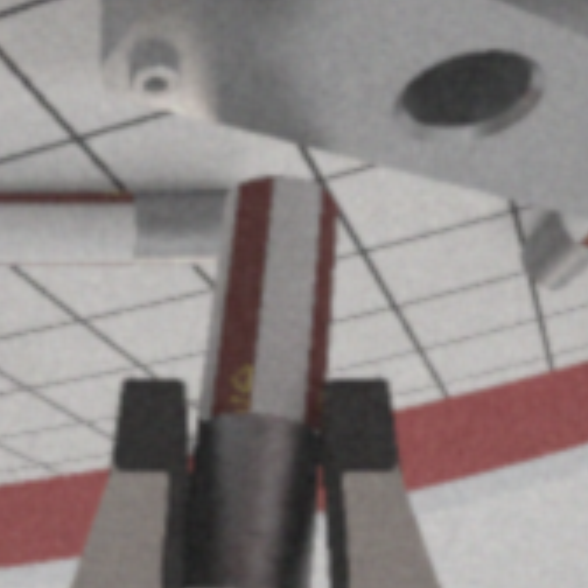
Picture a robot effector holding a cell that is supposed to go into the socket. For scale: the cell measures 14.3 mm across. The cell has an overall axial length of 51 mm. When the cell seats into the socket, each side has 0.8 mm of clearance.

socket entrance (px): [470, 99]
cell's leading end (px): [282, 204]
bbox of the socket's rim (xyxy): [404, 57, 534, 137]
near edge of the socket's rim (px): [468, 59]
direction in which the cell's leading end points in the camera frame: [0.10, -0.78, 0.62]
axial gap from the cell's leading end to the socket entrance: 2.1 mm
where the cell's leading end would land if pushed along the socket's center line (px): [280, 190]

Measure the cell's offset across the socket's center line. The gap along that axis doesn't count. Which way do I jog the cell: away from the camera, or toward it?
toward

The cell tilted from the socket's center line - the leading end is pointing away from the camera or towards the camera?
away

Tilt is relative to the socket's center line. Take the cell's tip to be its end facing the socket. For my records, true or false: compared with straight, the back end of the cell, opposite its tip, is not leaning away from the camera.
True

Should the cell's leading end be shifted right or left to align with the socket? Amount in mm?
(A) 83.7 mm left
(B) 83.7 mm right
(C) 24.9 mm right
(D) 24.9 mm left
C

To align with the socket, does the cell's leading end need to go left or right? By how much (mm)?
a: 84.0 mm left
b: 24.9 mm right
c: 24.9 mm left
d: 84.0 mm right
b

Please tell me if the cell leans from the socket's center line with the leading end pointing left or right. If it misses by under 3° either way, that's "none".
right
